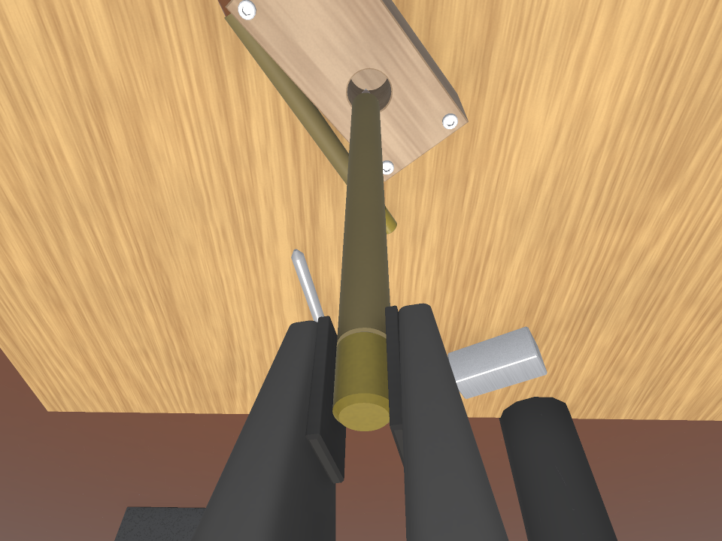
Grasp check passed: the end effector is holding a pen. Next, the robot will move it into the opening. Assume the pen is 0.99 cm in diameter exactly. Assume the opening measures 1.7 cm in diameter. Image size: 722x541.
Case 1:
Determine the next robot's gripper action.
It's lined up and straight, so push it straight in.
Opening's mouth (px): (369,92)
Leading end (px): (365,90)
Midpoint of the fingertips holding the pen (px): (365,336)
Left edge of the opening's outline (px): (347,92)
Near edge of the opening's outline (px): (369,69)
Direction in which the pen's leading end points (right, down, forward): [0.01, -0.65, 0.76]
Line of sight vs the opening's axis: 20 degrees
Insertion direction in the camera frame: [0.01, -0.65, 0.76]
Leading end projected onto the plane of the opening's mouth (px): (365,89)
